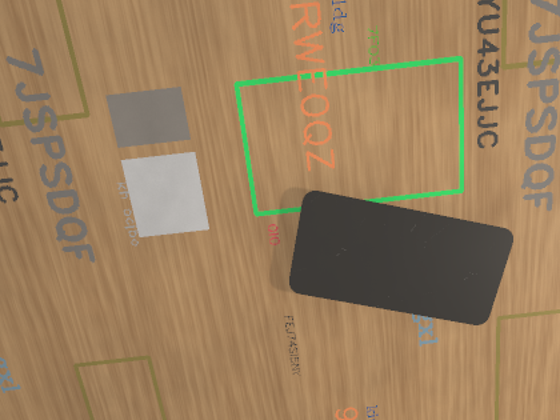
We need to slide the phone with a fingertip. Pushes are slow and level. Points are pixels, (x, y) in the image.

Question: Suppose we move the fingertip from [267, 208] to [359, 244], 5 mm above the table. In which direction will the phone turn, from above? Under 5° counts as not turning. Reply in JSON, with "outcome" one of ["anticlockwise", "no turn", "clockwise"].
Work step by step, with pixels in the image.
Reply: In the image, it goes mostly right.
The center of mass is at [399, 260].
The push's line passes through the center of mass.
Pushing right, through the center of mass, slides it with almost no turn.
Answer: {"outcome": "no turn"}
